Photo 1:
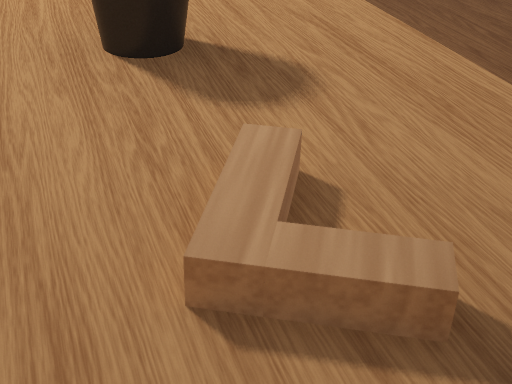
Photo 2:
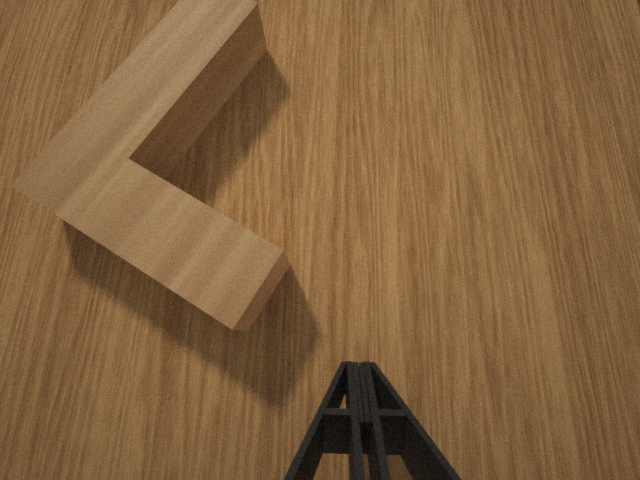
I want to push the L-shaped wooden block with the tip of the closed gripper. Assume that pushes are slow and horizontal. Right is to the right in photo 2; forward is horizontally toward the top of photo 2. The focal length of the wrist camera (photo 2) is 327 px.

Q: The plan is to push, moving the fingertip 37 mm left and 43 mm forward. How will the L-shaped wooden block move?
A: It slides along with almost no turn.
